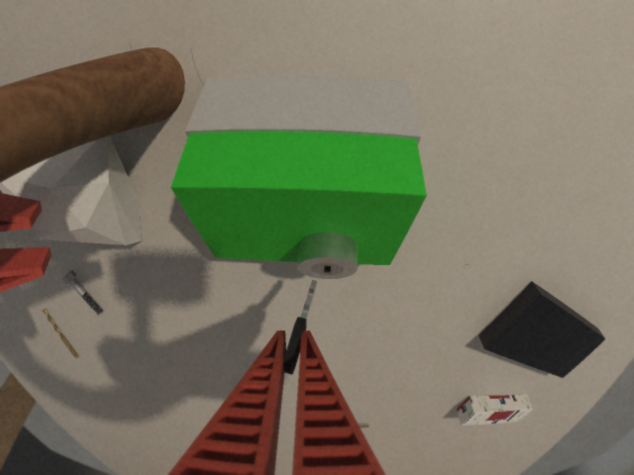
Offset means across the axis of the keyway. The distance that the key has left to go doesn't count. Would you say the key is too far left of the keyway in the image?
Yes

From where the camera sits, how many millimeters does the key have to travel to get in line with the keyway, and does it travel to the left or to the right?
5.0 mm, to the right

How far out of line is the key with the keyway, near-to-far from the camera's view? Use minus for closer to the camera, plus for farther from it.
+13.4 mm

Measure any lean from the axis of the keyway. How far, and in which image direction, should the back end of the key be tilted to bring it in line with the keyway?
13° to the right

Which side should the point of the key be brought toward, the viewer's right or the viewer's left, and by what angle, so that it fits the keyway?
The viewer's left, 13°

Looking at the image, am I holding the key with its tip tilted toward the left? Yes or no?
No

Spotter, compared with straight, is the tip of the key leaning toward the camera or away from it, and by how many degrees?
Away from the camera, 3°

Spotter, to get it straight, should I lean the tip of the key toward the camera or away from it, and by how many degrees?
Toward the camera, 3°

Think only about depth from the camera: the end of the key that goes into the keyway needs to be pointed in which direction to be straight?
Toward the camera
